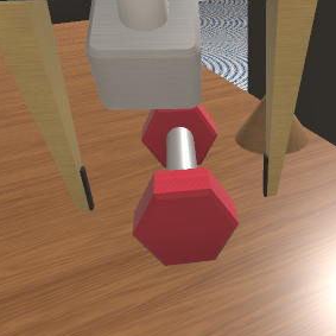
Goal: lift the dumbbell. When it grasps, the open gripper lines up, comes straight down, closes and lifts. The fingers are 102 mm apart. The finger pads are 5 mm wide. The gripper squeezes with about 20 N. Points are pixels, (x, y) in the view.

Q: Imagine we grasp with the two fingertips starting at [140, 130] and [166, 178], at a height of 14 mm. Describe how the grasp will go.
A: A finger hits the dumbbell on the way in.
